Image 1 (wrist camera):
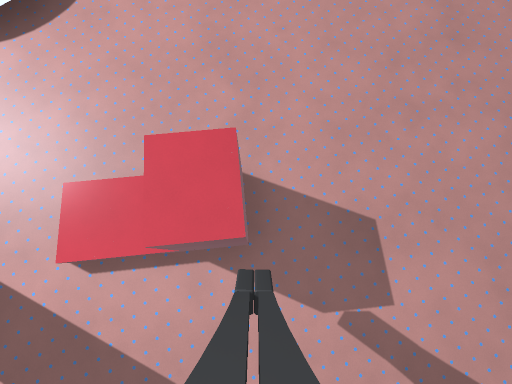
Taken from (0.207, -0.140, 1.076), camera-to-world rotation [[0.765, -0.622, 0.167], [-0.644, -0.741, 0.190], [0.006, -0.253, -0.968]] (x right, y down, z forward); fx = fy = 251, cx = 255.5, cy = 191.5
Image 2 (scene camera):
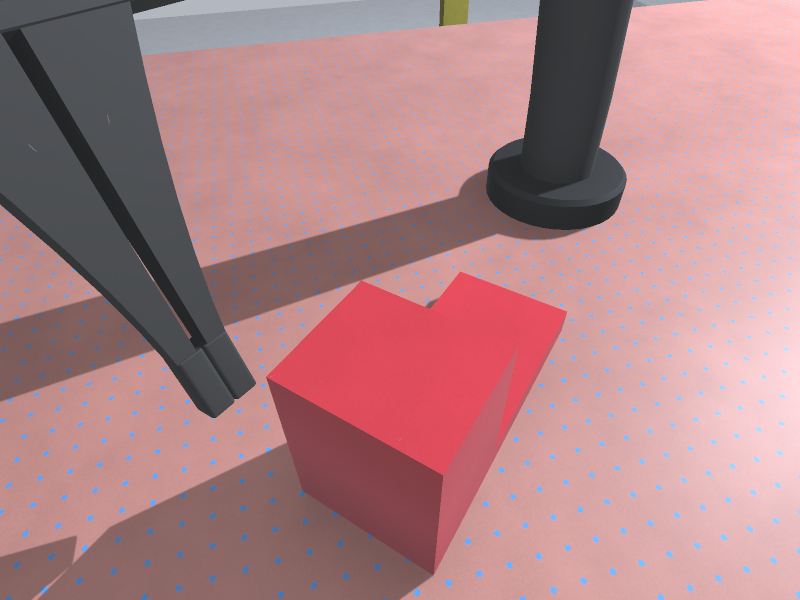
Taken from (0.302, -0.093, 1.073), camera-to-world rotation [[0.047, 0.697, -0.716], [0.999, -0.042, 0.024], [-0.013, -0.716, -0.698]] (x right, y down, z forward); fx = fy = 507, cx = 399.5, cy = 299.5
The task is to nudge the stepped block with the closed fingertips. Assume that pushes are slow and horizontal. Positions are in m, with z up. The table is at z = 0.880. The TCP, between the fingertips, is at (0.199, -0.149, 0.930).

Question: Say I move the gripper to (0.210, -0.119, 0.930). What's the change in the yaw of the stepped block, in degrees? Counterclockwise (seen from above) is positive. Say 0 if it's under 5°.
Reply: 9

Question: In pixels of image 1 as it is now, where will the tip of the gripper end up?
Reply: (235, 224)

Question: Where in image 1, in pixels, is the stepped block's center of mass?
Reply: (183, 204)
